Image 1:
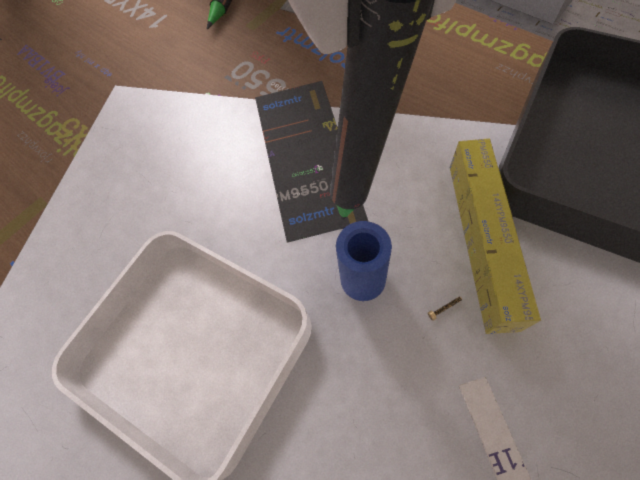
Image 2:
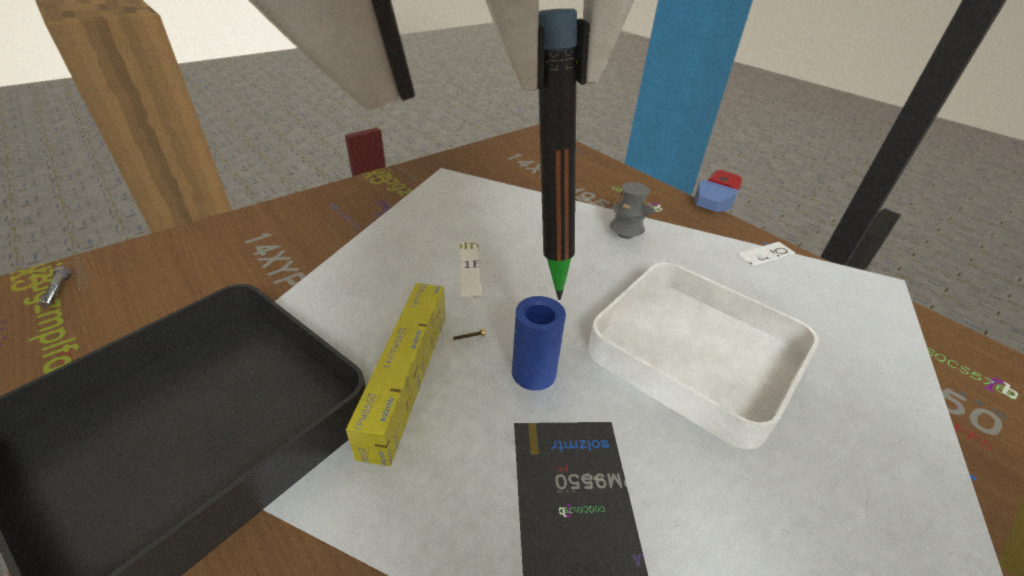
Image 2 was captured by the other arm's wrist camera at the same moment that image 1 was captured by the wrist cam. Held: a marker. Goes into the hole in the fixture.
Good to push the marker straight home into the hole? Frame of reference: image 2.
No. Swing the marker's rear end 7° right and 6° towards the camera, pivoting on its lower end. Shift the marker 9.2 mm left and 7.4 mm away from the camera. Then slide it straight in.
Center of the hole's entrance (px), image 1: (363, 245)
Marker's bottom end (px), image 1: (343, 218)
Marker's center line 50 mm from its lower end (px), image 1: (355, 164)
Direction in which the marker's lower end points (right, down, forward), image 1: [-0.03, 0.33, 0.94]
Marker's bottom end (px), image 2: (559, 299)
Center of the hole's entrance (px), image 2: (540, 312)
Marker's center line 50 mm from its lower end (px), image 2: (558, 212)
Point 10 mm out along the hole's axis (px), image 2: (542, 299)
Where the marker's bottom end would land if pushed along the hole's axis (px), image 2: (556, 323)
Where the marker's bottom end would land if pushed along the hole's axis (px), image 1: (344, 234)
